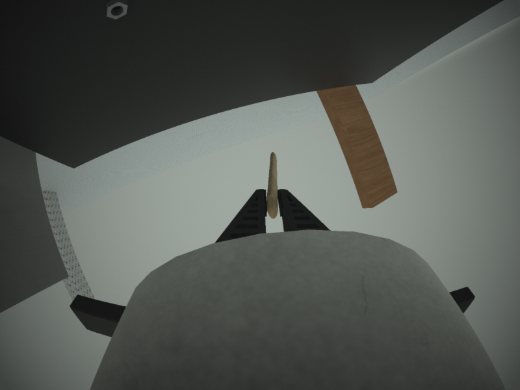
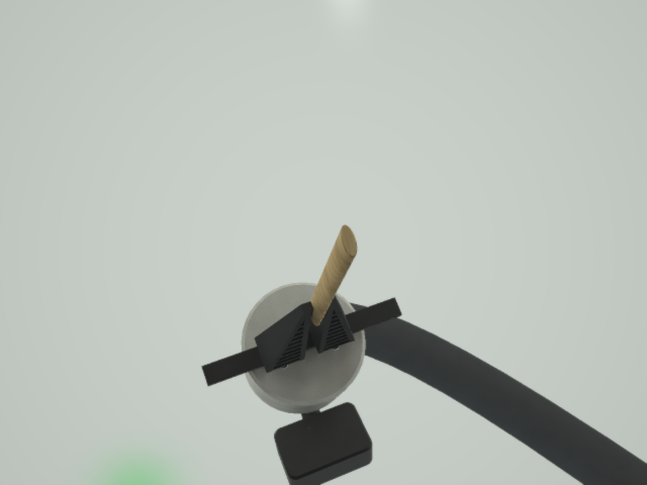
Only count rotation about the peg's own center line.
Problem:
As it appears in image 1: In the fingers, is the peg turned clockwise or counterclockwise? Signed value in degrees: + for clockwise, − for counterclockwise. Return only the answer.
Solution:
-7.5
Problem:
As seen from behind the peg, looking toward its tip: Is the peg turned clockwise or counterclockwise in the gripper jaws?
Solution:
Counterclockwise
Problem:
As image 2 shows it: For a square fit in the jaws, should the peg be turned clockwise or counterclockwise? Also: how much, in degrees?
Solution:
7.5° counterclockwise
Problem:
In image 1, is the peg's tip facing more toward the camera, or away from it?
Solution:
Away
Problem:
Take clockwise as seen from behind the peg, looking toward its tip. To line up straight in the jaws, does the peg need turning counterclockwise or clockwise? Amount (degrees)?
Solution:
7.5° clockwise
